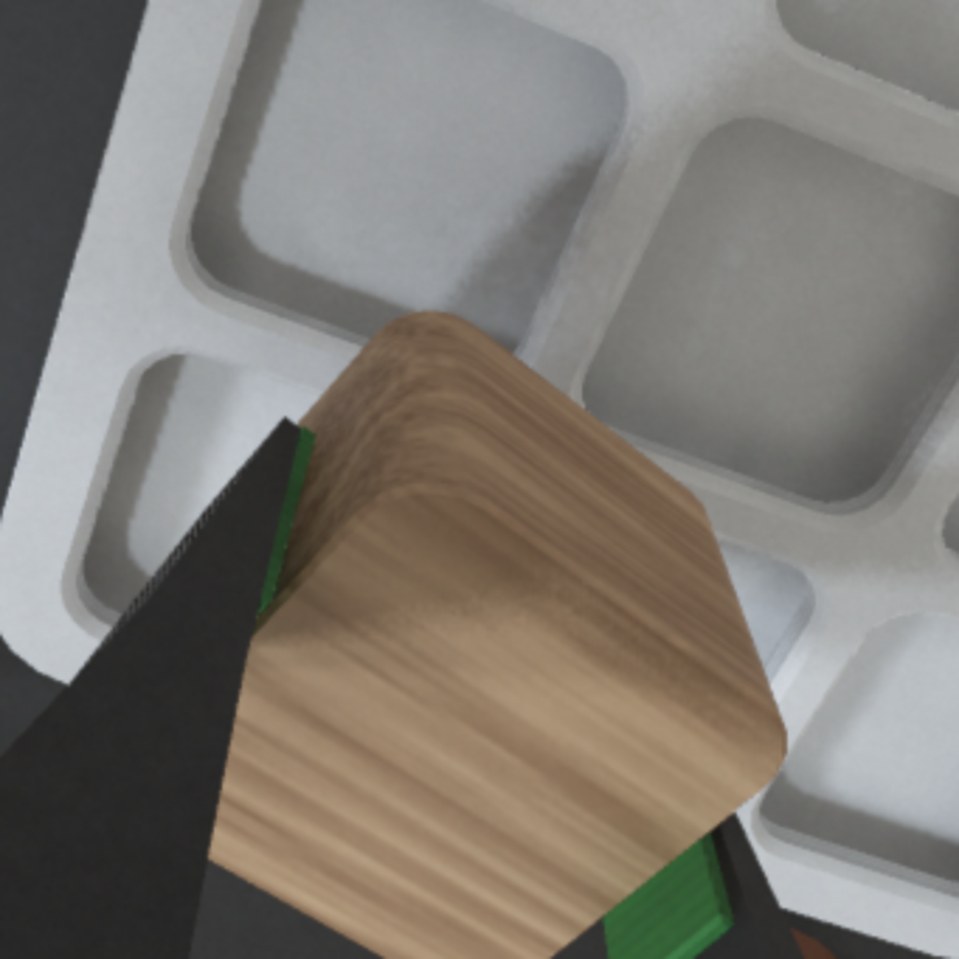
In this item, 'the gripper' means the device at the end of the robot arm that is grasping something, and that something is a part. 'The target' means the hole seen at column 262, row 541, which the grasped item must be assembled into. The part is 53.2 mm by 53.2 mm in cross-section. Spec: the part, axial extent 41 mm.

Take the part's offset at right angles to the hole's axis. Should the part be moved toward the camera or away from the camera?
away from the camera
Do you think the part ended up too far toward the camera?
Yes
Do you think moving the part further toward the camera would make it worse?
Yes
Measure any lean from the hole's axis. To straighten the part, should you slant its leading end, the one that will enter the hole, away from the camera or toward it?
away
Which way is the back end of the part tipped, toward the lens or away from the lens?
Away from the lens
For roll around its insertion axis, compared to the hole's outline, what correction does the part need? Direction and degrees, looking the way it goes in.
Counterclockwise 18°
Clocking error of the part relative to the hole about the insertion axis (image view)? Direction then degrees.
CW 18 deg
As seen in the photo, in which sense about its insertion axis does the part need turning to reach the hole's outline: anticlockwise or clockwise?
anticlockwise
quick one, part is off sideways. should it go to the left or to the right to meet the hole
to the left
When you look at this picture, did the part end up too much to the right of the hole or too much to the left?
right
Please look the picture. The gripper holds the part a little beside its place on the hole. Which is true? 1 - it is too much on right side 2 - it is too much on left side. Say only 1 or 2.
1
